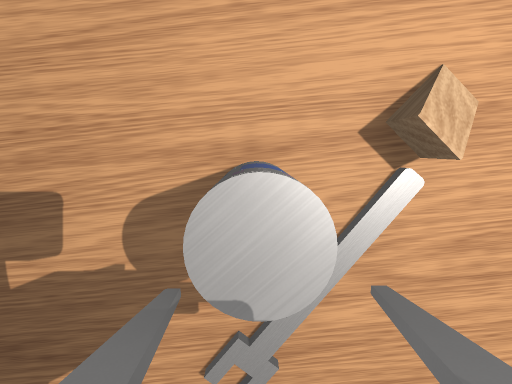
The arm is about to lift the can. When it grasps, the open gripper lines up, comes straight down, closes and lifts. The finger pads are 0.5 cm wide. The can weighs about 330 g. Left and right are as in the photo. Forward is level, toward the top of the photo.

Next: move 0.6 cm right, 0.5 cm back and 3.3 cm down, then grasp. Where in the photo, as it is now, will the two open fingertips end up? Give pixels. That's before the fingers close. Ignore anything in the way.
(204, 273) and (359, 271)

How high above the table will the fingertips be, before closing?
8.2 cm

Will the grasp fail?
Yes.

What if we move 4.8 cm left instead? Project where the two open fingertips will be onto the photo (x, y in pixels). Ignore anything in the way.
(75, 292) and (266, 289)

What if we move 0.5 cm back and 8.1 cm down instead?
(206, 248) and (328, 246)
